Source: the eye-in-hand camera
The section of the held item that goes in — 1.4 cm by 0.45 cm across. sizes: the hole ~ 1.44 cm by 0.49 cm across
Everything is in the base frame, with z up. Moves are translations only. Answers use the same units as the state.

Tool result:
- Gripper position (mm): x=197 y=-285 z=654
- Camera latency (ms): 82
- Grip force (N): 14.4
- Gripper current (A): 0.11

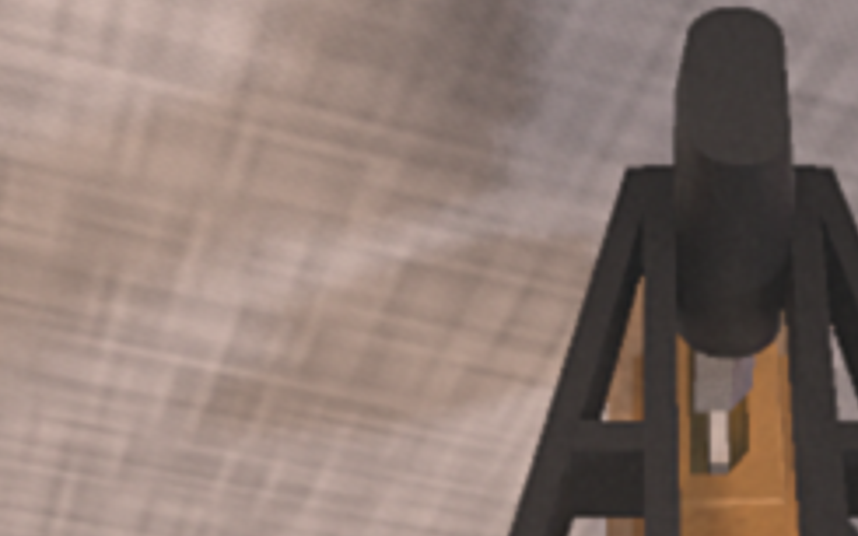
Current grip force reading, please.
14.4 N
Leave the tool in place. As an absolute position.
x=197 y=-285 z=654
